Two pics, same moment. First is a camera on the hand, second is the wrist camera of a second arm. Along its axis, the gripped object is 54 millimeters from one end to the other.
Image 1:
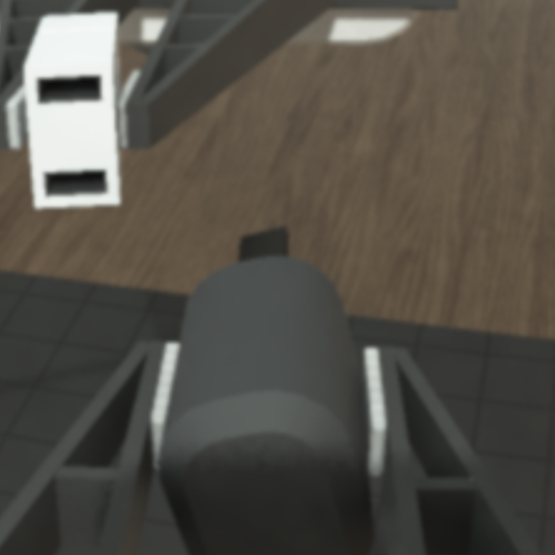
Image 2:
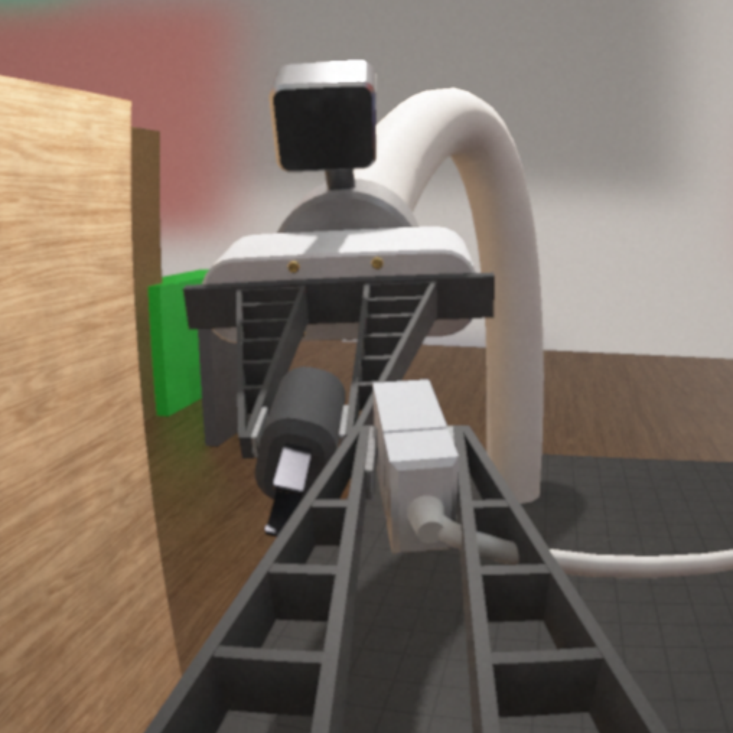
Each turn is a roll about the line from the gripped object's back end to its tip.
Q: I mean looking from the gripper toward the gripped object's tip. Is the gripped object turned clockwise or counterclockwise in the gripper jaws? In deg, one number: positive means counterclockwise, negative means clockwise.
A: +16.2
